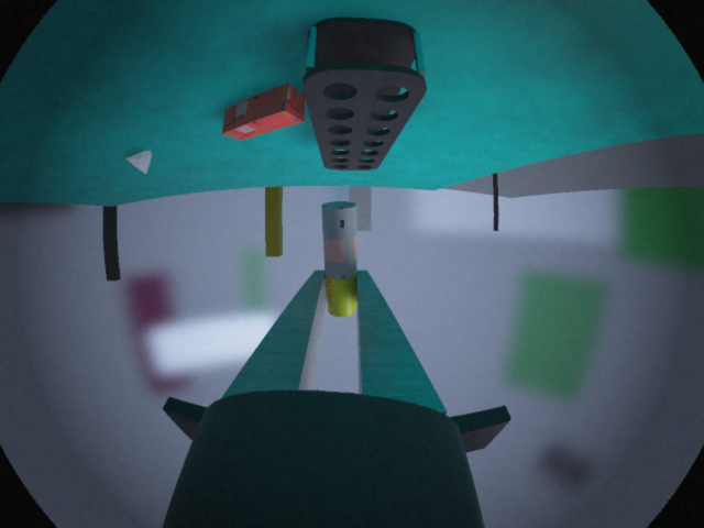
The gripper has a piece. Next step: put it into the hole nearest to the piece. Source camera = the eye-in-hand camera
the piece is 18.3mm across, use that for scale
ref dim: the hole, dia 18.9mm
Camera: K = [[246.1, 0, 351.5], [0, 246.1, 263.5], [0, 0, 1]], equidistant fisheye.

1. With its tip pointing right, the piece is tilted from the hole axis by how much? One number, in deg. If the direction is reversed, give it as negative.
-1

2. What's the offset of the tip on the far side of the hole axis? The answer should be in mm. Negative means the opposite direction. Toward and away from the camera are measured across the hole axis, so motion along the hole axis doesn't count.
3

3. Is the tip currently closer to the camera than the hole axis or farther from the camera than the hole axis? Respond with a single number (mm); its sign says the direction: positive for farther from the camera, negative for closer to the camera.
3

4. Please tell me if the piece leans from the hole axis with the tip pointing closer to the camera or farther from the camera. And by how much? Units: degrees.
closer, 18°

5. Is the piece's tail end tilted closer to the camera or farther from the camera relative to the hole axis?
farther

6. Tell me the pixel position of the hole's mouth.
(339, 92)

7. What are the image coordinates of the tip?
(339, 204)

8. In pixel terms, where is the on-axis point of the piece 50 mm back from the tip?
(341, 288)

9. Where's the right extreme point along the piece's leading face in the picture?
(356, 204)

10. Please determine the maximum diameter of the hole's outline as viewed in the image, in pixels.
34 px

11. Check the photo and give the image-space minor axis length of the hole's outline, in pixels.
17 px

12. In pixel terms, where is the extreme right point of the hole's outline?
(357, 92)

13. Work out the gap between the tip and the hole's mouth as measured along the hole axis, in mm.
64 mm

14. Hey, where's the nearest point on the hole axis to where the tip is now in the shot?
(338, 203)

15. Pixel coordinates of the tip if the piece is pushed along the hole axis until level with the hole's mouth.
(340, 94)
